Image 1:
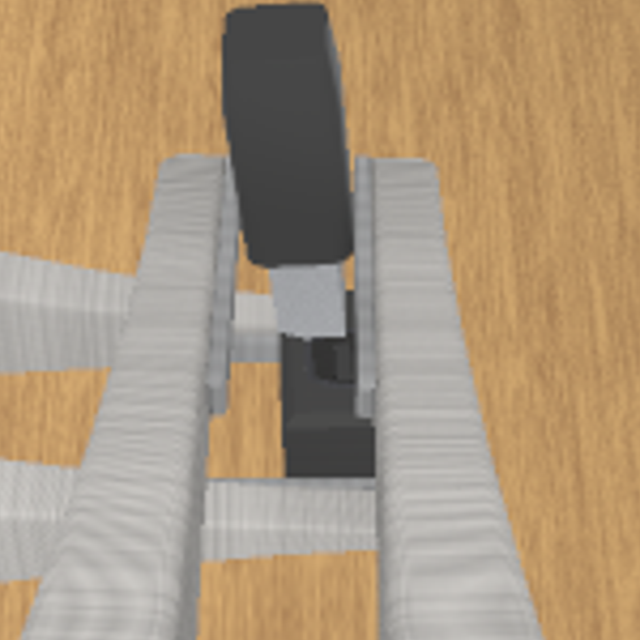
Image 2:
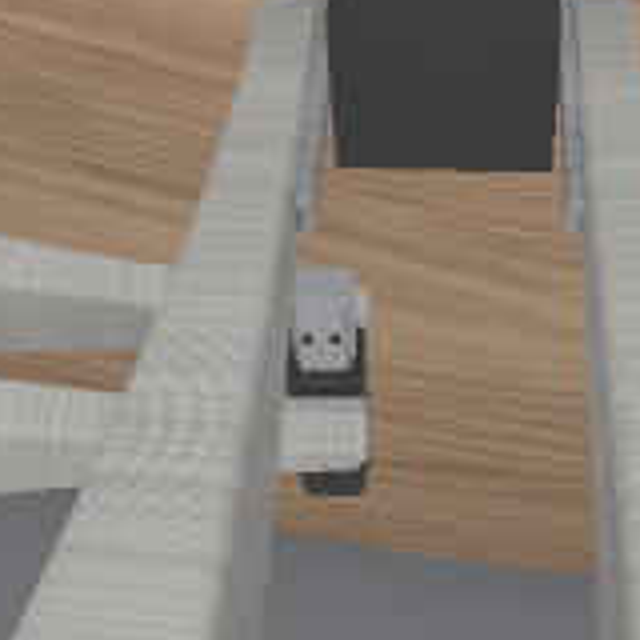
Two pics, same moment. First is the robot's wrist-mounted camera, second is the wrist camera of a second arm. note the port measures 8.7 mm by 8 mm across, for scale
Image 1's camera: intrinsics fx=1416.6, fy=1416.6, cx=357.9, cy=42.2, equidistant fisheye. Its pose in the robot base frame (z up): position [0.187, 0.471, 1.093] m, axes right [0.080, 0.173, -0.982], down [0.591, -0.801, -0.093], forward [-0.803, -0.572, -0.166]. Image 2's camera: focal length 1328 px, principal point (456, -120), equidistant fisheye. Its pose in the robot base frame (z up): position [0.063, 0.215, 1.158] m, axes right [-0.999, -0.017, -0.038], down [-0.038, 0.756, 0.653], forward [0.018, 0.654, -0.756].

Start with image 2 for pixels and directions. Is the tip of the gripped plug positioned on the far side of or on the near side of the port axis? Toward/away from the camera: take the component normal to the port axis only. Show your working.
Image 2: tip at (320, 286), port at (432, 130)
Image 1: tip at (312, 312), port at (343, 358)
Let g be the gap along the axis, d the offset away from image 2's camera, and s the offset to the right in image 2
s ≈ -14.5 mm
In image 2 it looks 19.8 mm out along the axis: 0.73 g - 0.68 d - 0.04 s = 19.8
In image 1 it looks -3.6 mm across the axis (right is positive): 1.0 d + 0.03 s = -3.6
Solving: g = 23.4 mm, d = -3.2 mm
Answer: Near side
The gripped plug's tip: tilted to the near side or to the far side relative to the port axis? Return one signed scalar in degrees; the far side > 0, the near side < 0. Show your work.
Tip at (320, 286)
20 mm back along its center line: (328, 390)
If it were straight, that would be at (330, 379)
The difference has a component of 10.9 px to the near side
At about 5.84 px/mm, that's 10.9 / 5.84 = 1.9 mm
Its rear end leans asin(1.9 / 20) = 5° that way, so its tip points to the far side
Answer: 5
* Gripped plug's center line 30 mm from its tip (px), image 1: (283, 98)
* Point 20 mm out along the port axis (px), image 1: (346, 245)
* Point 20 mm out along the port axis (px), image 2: (433, 245)
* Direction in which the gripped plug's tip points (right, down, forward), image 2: [0.01, -0.89, -0.45]
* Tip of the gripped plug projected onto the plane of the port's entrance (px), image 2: (307, 154)
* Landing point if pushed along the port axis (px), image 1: (312, 444)
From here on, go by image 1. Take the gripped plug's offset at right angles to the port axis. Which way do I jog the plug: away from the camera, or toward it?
away
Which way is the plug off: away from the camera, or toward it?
toward
